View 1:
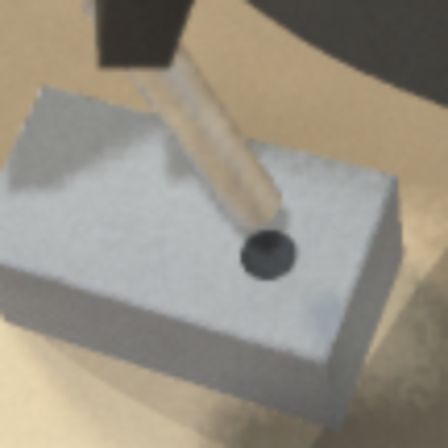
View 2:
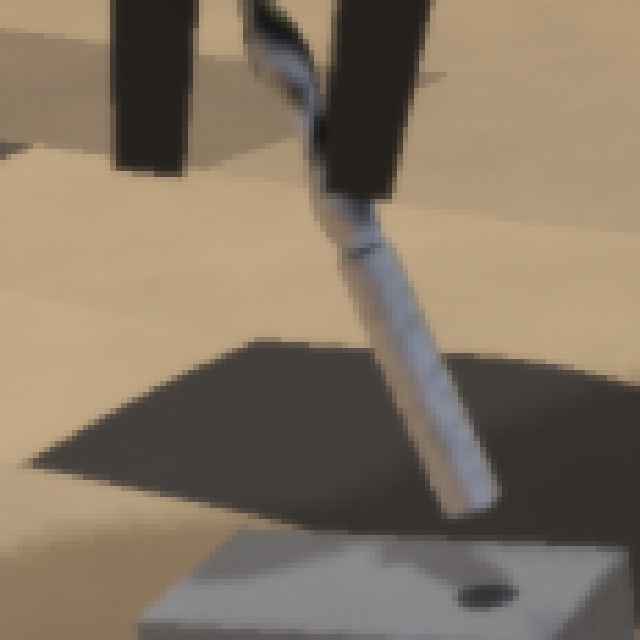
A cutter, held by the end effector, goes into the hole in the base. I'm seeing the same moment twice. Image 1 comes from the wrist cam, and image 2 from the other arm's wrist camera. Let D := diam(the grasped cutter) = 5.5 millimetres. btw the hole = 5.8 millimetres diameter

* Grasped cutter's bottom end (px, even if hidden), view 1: (257, 207)
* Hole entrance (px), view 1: (268, 254)
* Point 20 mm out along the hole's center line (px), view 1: (243, 155)
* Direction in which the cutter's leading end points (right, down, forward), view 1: [0.49, 0.57, 0.66]
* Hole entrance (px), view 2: (486, 596)
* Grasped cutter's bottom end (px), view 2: (474, 508)
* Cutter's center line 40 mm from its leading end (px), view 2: (298, 99)
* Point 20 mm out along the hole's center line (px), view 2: (459, 394)
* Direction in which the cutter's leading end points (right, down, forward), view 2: [0.37, 0.88, 0.32]
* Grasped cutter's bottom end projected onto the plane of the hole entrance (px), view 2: (486, 592)
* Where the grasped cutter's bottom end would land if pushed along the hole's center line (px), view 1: (267, 247)
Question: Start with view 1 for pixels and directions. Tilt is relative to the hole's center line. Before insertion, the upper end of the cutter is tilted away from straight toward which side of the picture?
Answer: Left
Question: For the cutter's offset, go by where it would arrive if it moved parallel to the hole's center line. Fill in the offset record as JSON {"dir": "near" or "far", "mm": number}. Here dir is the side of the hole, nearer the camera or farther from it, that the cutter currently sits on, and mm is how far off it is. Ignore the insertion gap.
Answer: {"dir": "far", "mm": 0.8}
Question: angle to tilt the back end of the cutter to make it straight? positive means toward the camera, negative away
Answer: +12°
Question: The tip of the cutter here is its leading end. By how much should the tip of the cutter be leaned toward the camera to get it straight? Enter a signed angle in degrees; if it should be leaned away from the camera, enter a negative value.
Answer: -12°
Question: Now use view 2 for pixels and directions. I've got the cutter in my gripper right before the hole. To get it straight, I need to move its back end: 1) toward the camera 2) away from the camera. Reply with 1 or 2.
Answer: 1
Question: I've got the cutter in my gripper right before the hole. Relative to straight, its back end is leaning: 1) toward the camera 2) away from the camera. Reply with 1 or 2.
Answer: 2
